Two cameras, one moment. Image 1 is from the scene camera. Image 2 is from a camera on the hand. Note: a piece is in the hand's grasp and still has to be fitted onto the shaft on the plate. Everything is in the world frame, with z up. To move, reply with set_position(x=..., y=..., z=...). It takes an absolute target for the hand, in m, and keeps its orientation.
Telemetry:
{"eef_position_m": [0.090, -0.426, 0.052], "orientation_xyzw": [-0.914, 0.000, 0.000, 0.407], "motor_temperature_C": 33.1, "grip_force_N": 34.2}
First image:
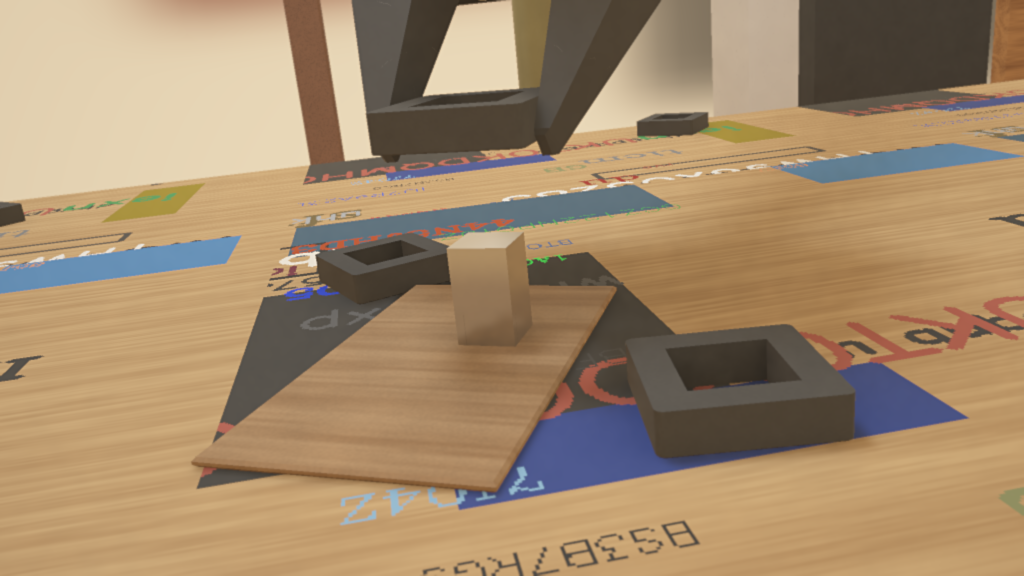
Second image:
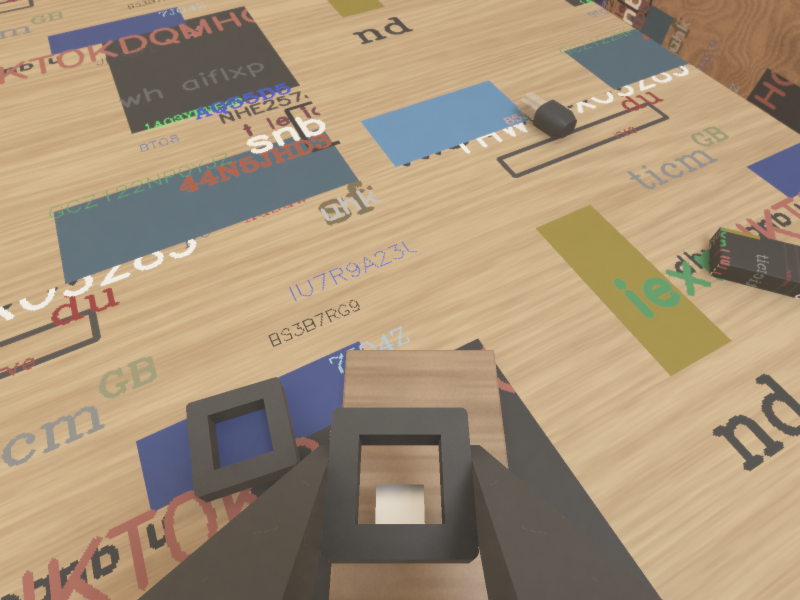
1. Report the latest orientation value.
[-0.914, 0.000, 0.000, 0.407]
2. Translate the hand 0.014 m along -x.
set_position(x=0.076, y=-0.426, z=0.052)
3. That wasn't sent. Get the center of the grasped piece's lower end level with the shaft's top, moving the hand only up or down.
set_position(x=0.090, y=-0.426, z=0.027)
